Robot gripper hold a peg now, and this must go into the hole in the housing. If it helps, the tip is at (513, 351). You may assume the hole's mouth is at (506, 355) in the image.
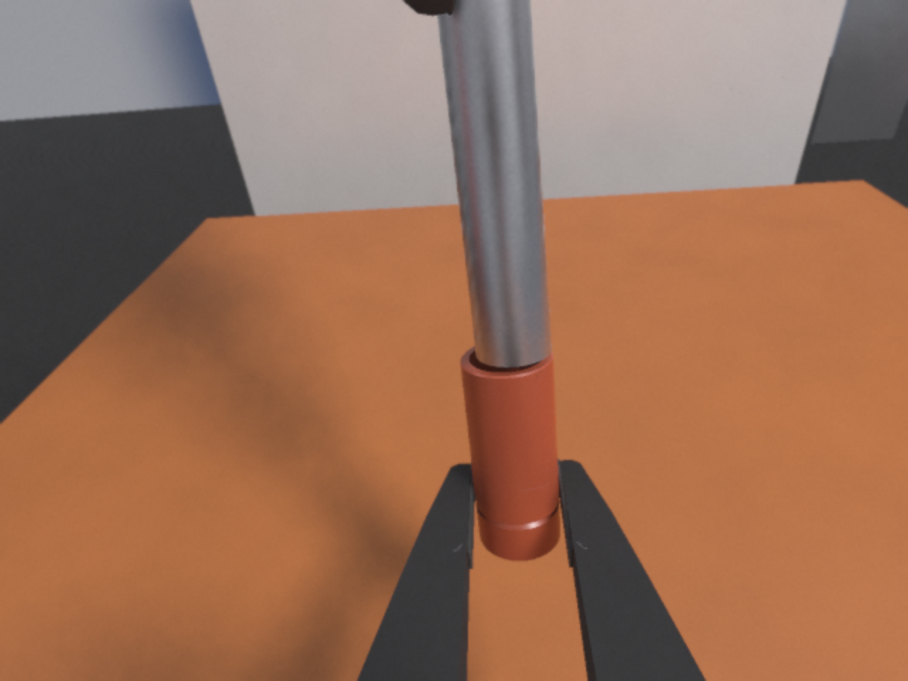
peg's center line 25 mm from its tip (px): (503, 233)
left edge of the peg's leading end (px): (476, 354)
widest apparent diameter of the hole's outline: 76 px
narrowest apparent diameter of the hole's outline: 31 px
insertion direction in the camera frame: [0.11, 0.92, 0.38]
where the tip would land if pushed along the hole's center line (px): (514, 360)
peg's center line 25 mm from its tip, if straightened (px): (505, 233)
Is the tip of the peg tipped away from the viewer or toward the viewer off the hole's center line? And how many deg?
1 degree toward
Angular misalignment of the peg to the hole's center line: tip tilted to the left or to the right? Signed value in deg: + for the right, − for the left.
1
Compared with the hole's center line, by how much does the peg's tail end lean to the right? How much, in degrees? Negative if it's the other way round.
-1
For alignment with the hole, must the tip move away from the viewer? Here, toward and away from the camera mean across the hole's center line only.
yes
